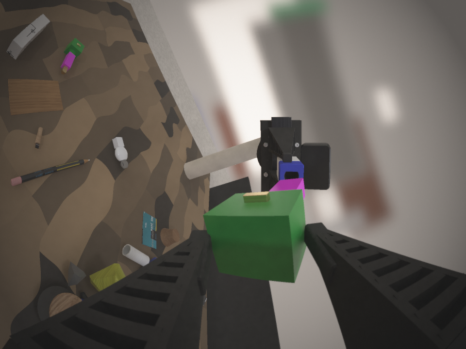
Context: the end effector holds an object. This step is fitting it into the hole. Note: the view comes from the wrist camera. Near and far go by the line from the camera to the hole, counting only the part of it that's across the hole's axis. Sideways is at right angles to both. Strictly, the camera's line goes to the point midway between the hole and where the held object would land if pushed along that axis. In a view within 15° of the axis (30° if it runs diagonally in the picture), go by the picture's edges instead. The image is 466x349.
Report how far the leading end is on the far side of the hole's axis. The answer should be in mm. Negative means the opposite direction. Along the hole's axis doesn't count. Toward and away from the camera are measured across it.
-1

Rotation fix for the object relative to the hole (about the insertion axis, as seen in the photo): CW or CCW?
CW

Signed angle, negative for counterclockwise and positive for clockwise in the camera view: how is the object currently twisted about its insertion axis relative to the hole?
-11°

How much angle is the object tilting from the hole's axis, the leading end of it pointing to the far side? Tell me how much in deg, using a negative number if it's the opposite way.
10
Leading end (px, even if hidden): [296, 182]
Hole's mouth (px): [291, 176]
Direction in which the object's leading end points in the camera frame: [0.48, -0.22, 0.85]

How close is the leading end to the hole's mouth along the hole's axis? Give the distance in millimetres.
Hard to tell from this far: probably 15 to 31 mm. A closer look would settle it.
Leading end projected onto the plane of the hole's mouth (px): [292, 174]
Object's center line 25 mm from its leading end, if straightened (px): [302, 196]
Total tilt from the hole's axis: 19°
